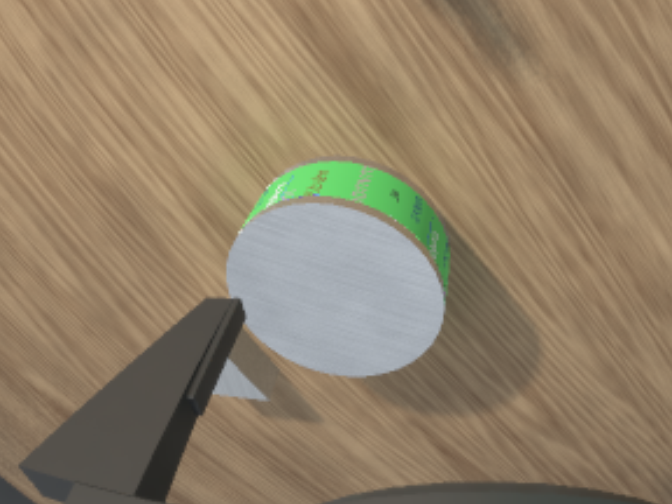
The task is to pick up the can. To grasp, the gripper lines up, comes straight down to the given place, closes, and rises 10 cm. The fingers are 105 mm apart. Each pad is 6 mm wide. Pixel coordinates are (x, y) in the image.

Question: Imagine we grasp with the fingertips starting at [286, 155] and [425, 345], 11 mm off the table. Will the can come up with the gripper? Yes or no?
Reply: Yes
